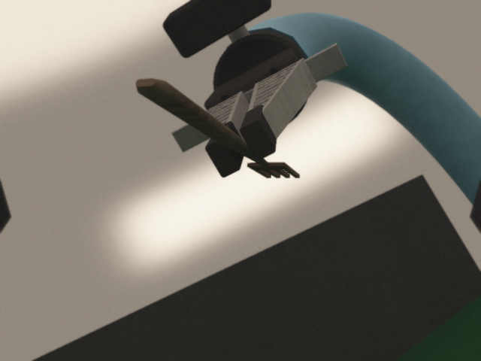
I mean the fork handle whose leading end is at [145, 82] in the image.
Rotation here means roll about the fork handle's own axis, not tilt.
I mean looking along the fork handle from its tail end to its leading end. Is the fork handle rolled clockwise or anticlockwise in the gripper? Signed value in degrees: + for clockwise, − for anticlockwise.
-24.8
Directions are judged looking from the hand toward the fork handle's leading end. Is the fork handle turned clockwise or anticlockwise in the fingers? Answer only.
Anticlockwise
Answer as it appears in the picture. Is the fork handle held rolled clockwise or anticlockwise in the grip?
Clockwise
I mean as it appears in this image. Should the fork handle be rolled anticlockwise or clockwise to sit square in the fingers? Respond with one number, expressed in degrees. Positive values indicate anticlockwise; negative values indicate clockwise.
24.8
